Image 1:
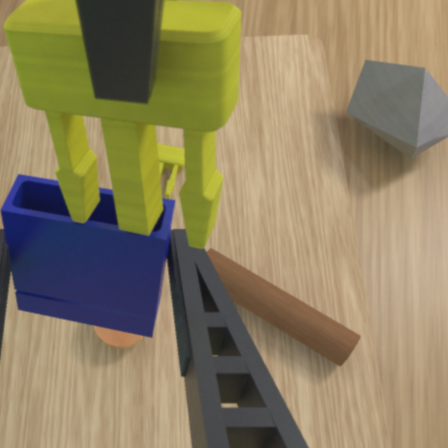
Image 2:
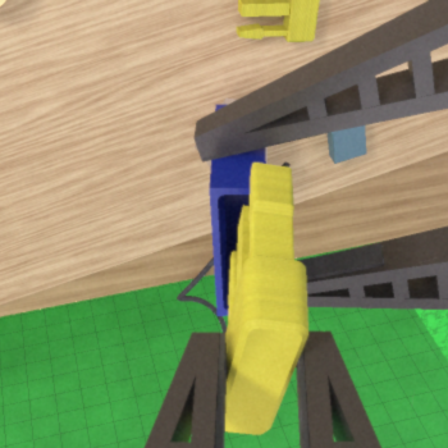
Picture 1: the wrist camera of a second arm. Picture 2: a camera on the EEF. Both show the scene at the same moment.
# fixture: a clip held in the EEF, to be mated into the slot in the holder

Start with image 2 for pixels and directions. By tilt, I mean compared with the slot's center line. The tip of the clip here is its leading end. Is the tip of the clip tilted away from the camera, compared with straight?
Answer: No

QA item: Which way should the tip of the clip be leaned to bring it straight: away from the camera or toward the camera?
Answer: The tip should be leaned 9° away from the camera.

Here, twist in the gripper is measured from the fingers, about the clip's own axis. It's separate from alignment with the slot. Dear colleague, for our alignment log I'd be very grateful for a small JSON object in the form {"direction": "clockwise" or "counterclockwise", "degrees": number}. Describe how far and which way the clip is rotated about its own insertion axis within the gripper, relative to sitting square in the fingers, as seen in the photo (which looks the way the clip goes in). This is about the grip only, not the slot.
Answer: {"direction": "clockwise", "degrees": 11}

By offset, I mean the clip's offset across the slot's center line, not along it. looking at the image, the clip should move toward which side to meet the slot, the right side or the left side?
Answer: the left side

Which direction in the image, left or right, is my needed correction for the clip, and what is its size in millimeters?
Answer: Left, 3.9 mm

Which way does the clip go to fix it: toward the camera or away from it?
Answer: Away from the camera, 11.8 mm.

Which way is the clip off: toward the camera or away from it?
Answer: Toward the camera, 11.8 mm.

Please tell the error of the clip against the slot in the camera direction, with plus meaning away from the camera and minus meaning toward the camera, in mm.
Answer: -11.8 mm

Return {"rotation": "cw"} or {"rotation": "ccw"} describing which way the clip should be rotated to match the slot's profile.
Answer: {"rotation": "ccw"}
